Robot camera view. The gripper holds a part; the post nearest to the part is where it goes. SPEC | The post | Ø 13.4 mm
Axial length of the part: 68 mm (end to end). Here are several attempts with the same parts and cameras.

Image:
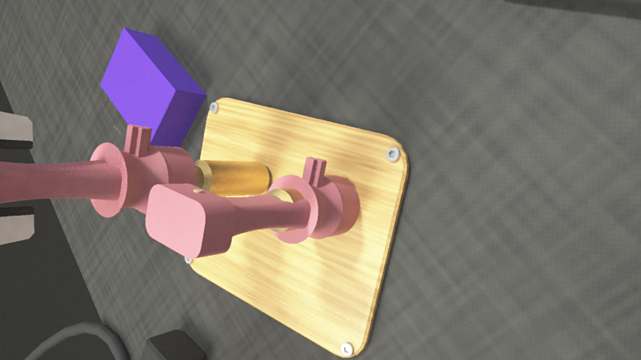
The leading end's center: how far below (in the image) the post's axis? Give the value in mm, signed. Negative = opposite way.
0
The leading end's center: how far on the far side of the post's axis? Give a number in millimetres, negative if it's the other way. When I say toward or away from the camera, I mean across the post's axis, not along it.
0
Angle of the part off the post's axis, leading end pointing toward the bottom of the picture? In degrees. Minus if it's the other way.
0
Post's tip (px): (195, 178)
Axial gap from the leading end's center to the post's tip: 8 mm

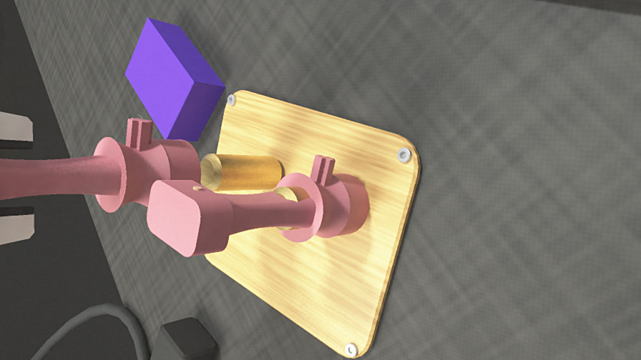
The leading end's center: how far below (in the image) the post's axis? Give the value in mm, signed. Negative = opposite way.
0
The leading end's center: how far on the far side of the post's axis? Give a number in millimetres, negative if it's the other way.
-2
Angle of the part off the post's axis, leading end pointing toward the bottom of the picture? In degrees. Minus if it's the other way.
-2
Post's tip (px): (205, 172)
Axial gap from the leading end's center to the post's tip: 10 mm

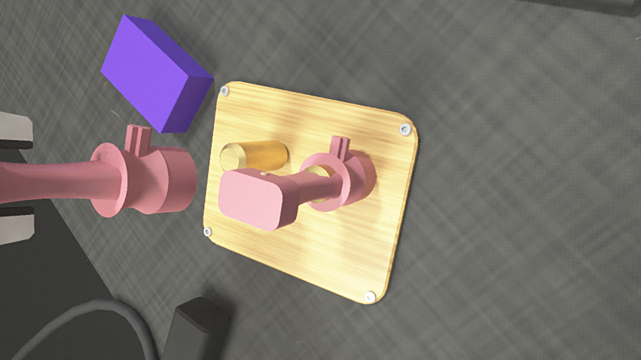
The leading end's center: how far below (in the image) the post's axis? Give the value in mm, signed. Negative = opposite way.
4
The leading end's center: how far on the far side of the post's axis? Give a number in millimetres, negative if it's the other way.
0
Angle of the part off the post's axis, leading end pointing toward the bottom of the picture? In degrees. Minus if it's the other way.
6
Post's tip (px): (229, 160)
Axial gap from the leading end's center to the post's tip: 28 mm

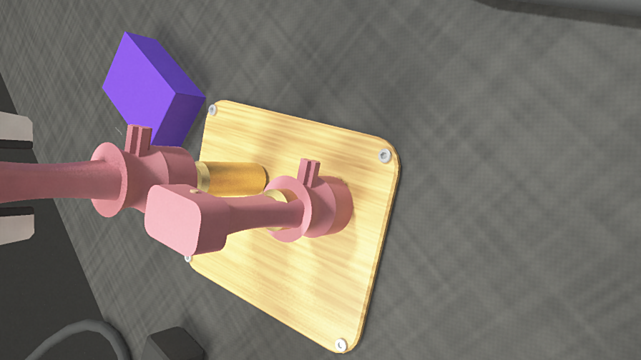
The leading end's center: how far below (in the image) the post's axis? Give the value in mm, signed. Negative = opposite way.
0
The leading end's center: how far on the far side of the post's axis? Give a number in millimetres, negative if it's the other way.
-5
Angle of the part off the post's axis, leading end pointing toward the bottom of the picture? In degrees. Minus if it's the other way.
0
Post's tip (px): (193, 179)
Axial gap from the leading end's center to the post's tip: 11 mm

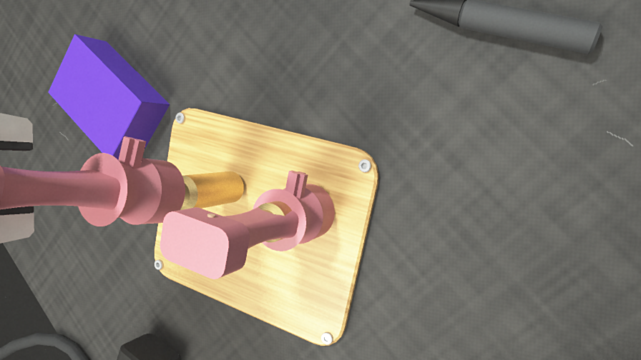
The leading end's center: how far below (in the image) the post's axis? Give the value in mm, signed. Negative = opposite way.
-2
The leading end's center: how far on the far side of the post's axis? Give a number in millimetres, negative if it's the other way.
-1
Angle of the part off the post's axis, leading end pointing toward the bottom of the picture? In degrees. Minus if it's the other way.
7
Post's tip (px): (179, 194)
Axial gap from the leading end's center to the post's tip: 10 mm

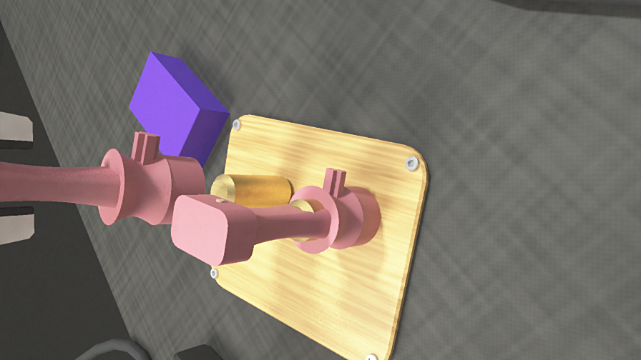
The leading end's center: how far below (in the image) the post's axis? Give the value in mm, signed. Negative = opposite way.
-1
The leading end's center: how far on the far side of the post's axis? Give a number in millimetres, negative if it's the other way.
-6
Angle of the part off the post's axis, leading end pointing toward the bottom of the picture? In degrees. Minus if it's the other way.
3
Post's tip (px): (218, 192)
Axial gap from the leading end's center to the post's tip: 17 mm
